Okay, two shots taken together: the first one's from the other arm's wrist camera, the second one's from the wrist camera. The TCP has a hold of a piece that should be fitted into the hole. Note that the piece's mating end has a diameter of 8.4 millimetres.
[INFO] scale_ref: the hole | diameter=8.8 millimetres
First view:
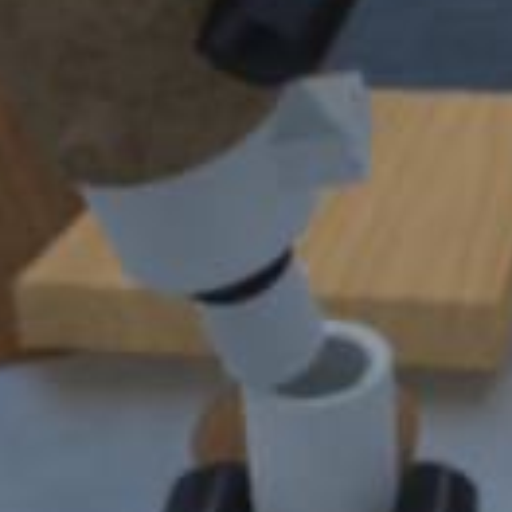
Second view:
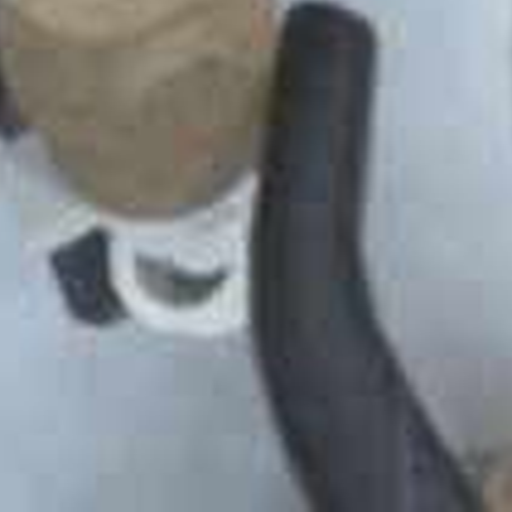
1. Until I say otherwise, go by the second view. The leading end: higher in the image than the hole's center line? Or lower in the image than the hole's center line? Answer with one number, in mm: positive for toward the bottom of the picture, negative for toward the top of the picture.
-2.2
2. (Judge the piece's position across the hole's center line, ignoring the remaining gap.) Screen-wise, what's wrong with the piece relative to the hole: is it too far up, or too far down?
It's too far up on the screen.
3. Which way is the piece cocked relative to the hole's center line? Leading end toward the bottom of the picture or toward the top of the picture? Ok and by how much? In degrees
18.9° down
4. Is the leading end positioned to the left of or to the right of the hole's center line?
Right
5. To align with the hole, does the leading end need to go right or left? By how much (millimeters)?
2.2 mm left
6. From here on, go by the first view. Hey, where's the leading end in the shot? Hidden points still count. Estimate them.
[275, 346]
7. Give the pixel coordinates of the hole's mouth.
[316, 362]
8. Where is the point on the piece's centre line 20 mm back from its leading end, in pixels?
[197, 169]
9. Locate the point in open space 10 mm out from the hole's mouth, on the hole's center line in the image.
[309, 256]
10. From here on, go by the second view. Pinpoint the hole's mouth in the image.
[182, 249]
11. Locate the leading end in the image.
[206, 220]
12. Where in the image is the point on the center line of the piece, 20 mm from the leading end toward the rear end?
[177, 129]
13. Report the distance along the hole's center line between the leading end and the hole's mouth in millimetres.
2.2 mm
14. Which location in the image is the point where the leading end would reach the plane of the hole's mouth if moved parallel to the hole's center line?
[210, 220]
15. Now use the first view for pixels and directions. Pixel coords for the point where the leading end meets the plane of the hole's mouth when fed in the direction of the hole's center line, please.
[277, 368]
